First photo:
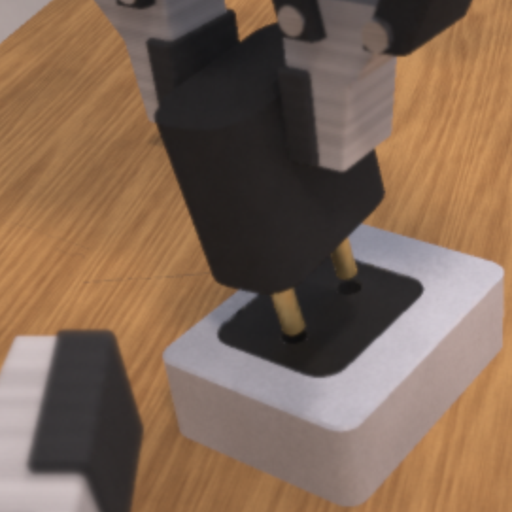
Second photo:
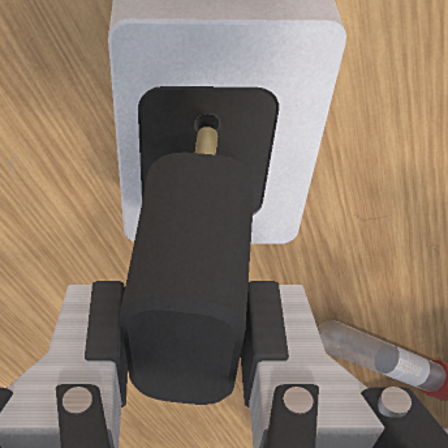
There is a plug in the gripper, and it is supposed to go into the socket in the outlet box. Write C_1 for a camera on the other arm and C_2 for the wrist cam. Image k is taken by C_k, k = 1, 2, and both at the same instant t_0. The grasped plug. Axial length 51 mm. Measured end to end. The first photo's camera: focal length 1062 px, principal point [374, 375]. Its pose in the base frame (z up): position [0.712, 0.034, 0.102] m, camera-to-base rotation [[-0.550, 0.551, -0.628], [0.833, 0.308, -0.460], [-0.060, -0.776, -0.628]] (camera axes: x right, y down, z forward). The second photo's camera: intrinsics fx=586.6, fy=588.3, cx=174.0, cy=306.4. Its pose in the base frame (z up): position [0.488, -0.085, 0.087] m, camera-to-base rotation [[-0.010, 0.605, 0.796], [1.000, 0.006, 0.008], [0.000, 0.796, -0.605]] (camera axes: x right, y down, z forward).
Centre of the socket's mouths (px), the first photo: [322, 309]
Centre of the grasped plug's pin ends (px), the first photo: [321, 301]
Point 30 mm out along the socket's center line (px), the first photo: [307, 177]
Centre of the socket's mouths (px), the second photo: [205, 160]
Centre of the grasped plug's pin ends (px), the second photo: [206, 166]
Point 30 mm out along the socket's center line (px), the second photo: [210, 256]
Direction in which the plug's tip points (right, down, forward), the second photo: [0.12, -0.84, 0.53]
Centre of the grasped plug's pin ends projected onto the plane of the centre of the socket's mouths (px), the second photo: [205, 160]
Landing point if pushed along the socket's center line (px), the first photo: [322, 310]
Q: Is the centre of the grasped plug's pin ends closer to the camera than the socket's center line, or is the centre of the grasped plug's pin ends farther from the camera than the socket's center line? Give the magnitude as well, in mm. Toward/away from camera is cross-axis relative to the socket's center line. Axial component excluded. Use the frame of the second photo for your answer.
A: 0 mm
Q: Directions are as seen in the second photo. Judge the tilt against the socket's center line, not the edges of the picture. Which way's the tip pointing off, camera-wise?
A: Toward the camera.
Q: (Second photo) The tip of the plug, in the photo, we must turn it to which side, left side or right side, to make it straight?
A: left
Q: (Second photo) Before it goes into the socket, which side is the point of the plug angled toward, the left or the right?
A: It's angled toward the right.
